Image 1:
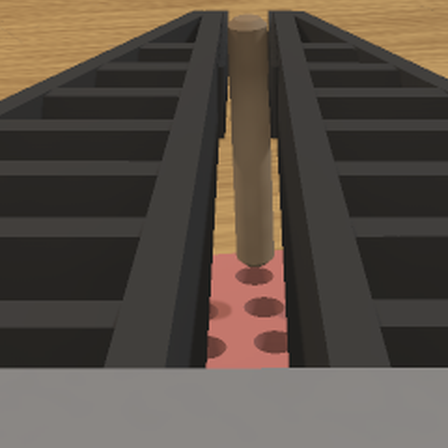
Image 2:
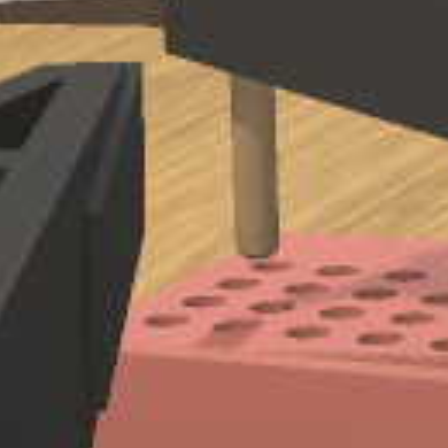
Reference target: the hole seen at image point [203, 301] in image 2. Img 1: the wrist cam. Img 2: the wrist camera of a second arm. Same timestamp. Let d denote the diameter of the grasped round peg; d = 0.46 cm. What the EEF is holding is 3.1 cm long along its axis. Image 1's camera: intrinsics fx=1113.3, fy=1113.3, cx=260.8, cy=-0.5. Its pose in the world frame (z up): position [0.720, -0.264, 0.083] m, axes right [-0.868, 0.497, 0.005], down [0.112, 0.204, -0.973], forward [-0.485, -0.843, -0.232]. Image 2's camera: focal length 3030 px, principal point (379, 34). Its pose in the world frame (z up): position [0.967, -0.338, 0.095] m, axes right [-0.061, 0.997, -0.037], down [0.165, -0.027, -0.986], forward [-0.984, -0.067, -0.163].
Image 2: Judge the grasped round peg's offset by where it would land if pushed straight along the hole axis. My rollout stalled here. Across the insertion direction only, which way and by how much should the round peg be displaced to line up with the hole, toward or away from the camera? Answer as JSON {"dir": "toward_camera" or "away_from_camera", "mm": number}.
{"dir": "away_from_camera", "mm": 4}
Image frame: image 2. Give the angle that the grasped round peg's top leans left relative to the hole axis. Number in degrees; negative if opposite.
-1
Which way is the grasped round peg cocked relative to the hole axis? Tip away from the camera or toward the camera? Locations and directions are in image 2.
away
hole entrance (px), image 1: (254, 276)
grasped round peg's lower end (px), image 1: (255, 261)
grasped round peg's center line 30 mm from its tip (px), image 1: (247, 27)
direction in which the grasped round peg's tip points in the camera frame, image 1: [0.03, 0.96, 0.27]
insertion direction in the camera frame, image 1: [0.00, 0.97, 0.23]
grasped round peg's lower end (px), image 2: (257, 255)
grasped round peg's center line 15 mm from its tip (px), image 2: (253, 117)
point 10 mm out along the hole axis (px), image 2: (199, 210)
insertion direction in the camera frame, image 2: [0.04, 0.99, 0.16]
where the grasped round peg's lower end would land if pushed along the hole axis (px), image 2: (260, 308)
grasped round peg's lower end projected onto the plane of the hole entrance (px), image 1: (255, 303)
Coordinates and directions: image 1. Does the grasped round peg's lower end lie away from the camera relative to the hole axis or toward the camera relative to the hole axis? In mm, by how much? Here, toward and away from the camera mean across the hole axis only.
toward, 7 mm
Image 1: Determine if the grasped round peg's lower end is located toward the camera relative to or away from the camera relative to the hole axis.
toward
